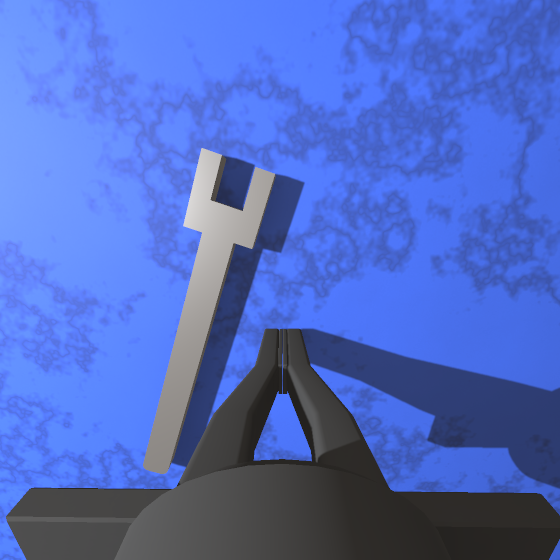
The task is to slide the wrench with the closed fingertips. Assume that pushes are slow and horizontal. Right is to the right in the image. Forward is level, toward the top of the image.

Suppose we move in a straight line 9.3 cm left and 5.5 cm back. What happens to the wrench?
It slides, and turns clockwise by about 20° (seen from above).

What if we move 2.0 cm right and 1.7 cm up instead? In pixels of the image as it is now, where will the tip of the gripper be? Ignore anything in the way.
(329, 359)

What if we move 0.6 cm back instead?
(282, 352)

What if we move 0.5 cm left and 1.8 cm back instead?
(273, 373)
